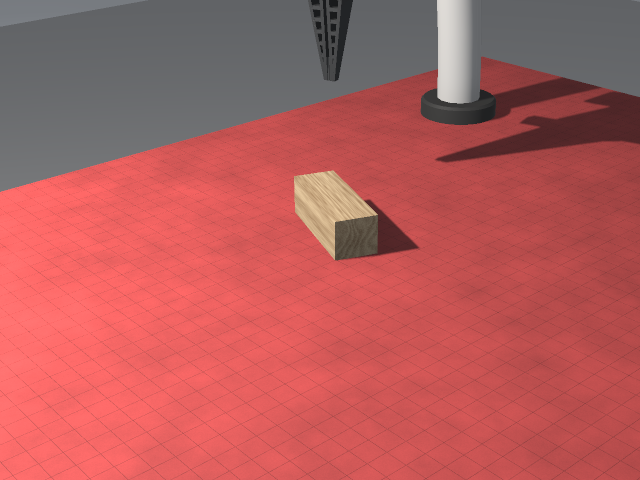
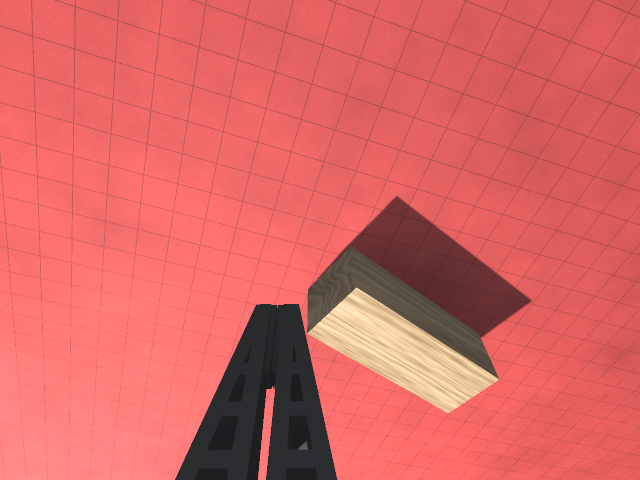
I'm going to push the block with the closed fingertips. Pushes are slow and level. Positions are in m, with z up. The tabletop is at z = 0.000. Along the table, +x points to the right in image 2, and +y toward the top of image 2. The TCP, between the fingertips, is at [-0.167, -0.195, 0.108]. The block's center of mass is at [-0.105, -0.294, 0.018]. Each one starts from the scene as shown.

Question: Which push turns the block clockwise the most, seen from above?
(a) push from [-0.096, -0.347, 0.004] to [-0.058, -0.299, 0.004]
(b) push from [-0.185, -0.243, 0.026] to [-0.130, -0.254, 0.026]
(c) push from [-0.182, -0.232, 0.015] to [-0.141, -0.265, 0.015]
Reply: (b)

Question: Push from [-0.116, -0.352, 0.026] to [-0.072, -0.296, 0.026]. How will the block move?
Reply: It slides, and turns counterclockwise by about 40° (seen from above).

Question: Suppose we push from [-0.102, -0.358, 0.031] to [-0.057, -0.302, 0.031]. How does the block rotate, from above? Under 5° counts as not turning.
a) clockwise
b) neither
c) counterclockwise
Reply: c

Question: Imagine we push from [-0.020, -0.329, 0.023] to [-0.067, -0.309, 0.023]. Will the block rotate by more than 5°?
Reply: No

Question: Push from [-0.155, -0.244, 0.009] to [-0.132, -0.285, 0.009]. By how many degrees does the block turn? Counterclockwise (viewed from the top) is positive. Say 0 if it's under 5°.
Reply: 11

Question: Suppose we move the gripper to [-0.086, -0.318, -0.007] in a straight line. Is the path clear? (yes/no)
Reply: no

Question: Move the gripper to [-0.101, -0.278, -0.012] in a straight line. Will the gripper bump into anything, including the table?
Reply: Yes.

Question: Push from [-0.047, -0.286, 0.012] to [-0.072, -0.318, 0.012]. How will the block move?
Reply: It slides, and turns clockwise by about 20° (seen from above).

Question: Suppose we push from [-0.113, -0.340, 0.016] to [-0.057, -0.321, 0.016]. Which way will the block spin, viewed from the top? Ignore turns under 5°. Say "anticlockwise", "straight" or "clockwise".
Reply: anticlockwise

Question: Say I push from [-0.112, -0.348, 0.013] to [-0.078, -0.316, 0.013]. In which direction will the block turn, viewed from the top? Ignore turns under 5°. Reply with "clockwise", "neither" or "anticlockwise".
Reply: anticlockwise

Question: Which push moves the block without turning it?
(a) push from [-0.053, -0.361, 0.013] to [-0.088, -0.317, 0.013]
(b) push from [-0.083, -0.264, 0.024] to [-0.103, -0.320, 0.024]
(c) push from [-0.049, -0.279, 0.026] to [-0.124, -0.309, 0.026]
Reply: (a)
